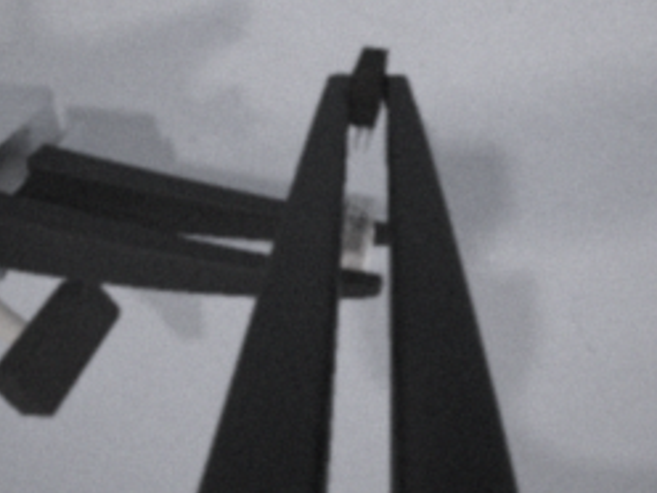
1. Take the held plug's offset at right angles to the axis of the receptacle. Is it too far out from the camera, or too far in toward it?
Too far out from the camera, 3.5 mm.
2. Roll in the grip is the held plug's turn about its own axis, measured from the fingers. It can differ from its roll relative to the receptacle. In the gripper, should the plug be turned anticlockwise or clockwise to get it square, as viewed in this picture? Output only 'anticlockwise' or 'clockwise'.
anticlockwise
